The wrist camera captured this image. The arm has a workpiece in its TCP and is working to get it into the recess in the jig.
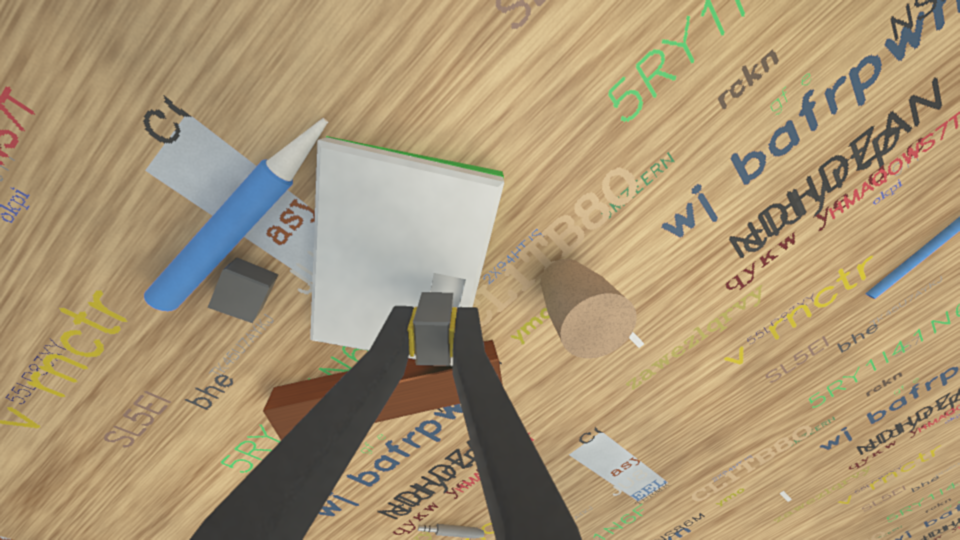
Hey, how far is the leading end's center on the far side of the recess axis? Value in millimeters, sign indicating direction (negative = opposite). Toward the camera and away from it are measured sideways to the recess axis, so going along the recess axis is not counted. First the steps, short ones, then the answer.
Leading end at (438, 311), recess at (445, 296)
Gap along the axis ≈ 14.5 mm
Pushed straight in, it lands at (441, 292)
Its miss has a component of 2.8 px nearer to the camera
Scale that way ≈ 2.09 px/mm
Offset = 2.8 / 2.09 = 1.3 mm
Final answer: -1.3
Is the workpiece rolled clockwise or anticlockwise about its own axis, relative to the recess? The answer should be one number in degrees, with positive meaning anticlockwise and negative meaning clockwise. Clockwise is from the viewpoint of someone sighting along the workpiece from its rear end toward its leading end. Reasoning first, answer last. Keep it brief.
Across its leading end, its midline runs from (424, 311) to (451, 311)
Matched to the recess, that would run from (425, 308) to (451, 313)
So it's rolled about 12° anticlockwise
Final answer: 12
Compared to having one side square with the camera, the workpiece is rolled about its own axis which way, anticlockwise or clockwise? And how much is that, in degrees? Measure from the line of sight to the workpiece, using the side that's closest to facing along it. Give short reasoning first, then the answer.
Across its leading end, its midline runs from (424, 311) to (451, 311)
Square to the camera, that would run from (425, 309) to (451, 313)
So it's rolled about 10° anticlockwise
Final answer: 10 degrees anticlockwise
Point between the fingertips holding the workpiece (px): (436, 319)
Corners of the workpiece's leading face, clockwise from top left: (424, 292), (451, 293), (452, 329), (425, 328)
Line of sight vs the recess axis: 30 degrees
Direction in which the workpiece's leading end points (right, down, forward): [0.01, -0.42, 0.91]
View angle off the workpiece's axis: 33 degrees
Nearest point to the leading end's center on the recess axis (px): (442, 315)
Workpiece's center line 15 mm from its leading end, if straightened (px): (434, 335)
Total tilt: 0 degrees
